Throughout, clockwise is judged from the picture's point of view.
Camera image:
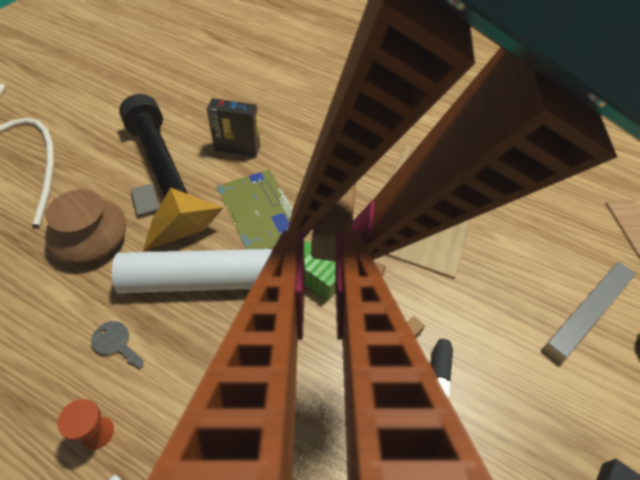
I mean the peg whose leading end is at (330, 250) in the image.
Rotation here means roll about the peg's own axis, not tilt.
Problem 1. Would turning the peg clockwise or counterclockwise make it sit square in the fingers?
clockwise
